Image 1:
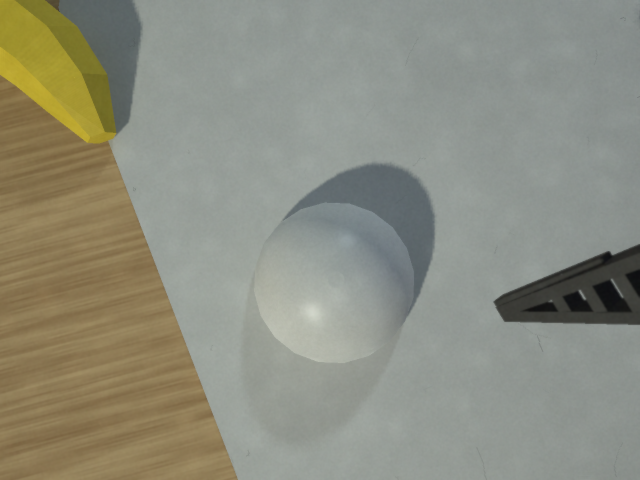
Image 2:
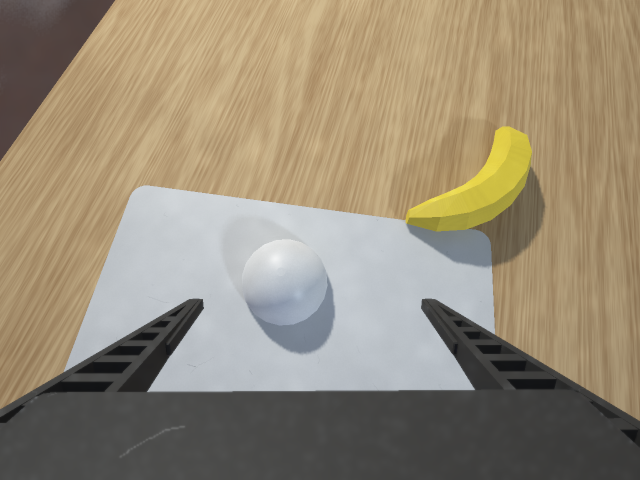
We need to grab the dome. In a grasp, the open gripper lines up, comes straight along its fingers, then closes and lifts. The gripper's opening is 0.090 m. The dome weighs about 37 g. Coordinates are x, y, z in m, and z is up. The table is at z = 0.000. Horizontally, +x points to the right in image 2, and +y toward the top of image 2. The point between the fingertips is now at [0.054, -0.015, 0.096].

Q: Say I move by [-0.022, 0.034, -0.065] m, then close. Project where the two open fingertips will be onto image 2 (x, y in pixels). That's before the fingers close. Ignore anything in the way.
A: [210, 263] and [349, 263]

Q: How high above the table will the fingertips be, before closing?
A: 0.031 m

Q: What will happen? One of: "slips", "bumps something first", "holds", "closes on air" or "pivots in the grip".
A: slips
